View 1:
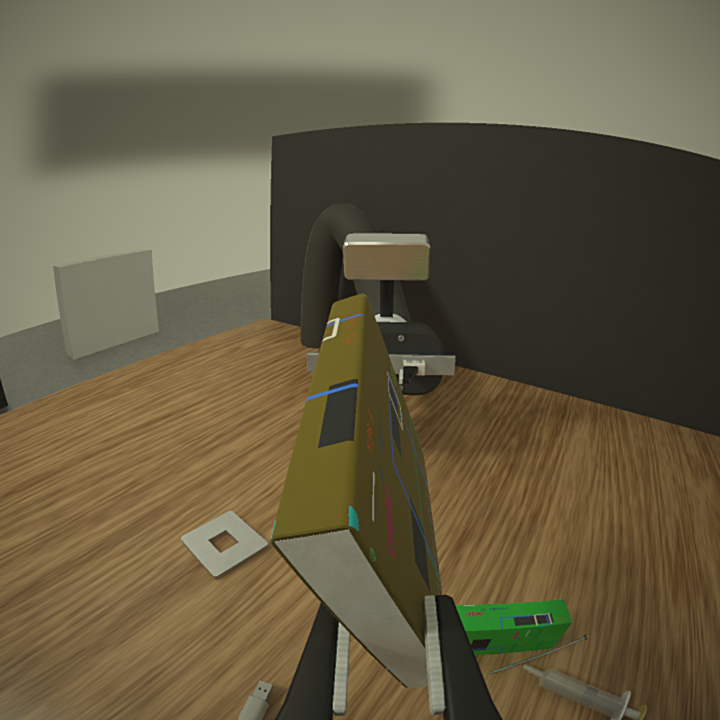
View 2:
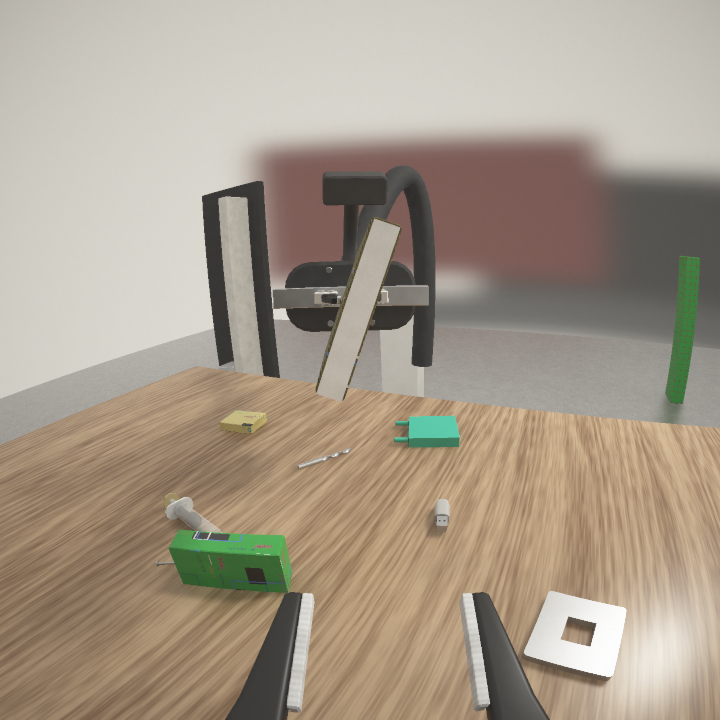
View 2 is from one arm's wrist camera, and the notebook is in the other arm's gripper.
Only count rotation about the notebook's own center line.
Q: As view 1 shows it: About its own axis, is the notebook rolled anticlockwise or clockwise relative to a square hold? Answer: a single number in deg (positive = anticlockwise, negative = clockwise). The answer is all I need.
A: +20
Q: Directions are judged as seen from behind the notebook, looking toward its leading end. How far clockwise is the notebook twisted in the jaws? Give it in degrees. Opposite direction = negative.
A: -20
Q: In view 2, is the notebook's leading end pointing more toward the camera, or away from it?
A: Toward
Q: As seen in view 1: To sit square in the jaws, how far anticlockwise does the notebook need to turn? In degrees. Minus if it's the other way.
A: -20
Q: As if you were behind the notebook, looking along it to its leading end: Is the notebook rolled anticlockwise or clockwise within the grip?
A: Anticlockwise
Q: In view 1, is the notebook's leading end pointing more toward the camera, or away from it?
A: Away
